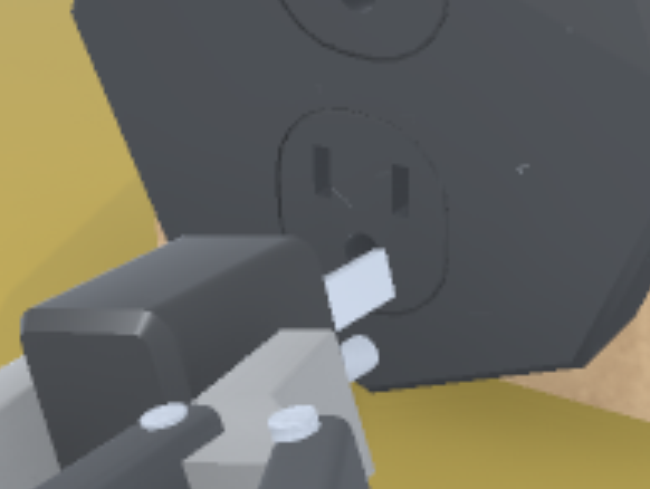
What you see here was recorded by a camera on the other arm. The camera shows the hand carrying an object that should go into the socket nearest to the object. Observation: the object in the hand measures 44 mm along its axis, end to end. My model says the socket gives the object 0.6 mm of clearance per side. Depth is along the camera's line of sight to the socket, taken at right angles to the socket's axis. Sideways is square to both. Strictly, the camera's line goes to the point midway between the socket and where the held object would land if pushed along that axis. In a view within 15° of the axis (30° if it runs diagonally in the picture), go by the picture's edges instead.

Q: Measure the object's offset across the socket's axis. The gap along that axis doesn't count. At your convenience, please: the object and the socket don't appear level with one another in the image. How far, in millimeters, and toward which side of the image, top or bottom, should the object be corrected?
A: Toward the top, 9.8 mm
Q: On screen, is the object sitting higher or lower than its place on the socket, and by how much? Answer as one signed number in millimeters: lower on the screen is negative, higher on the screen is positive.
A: -9.8 mm
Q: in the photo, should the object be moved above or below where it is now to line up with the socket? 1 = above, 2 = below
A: 1
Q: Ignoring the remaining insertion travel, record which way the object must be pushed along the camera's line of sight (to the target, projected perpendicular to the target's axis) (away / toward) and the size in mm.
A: Away, 9.0 mm
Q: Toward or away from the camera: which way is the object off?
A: Toward the camera
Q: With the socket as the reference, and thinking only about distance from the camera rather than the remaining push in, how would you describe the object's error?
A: Closer to the camera than the target
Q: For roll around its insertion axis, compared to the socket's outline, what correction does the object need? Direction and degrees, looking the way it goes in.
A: Clockwise 15°
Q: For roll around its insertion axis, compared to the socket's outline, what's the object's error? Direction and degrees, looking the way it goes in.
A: Counterclockwise 15°
